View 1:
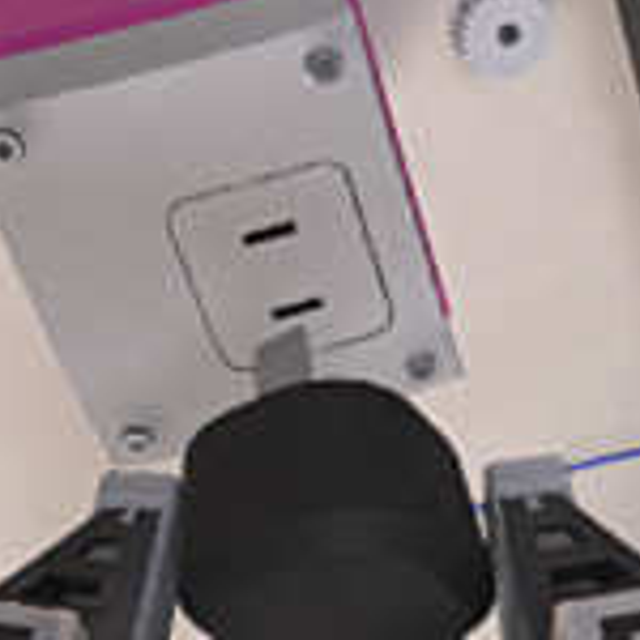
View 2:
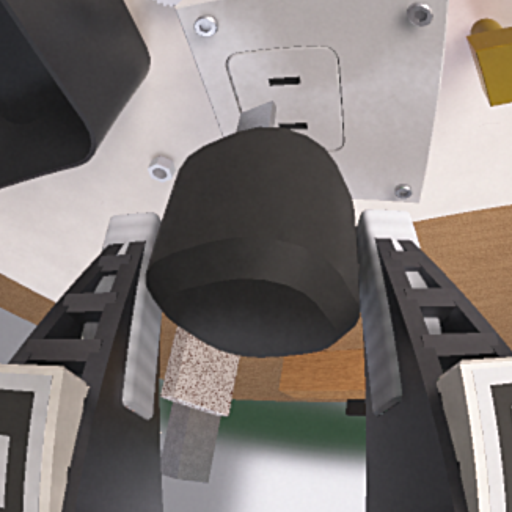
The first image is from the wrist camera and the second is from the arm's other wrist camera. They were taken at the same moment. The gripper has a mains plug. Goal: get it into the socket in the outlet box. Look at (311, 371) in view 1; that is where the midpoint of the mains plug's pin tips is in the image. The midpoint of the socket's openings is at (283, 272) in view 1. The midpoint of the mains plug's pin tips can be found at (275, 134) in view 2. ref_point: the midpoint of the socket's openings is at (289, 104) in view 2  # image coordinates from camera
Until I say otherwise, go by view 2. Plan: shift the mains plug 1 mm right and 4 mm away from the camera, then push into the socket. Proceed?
Not yet. Tilt the mains plug's tail end 4° left and 3° away from the camera, pivoting on its tip. Roll it 17° clockwise, as seen from its tail end. Then make that move, and push it straight in.

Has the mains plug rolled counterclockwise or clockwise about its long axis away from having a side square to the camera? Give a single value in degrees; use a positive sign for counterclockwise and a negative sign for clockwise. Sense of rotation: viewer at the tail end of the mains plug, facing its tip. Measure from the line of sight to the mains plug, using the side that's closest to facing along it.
+32

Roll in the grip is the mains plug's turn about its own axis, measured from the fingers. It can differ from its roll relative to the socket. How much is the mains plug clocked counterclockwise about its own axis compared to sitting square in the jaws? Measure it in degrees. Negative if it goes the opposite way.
+28
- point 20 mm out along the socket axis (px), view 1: (304, 358)
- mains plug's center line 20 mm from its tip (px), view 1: (325, 488)
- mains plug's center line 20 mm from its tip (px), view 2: (265, 212)
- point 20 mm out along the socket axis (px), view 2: (276, 161)
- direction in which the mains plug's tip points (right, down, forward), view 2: [0.09, -0.90, 0.42]
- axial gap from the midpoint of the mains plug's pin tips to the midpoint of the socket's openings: 17 mm
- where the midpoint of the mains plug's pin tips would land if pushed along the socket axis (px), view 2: (286, 88)
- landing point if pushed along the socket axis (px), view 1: (292, 297)

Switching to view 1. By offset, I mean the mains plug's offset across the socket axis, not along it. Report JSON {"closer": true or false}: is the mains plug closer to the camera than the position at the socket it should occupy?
{"closer": false}
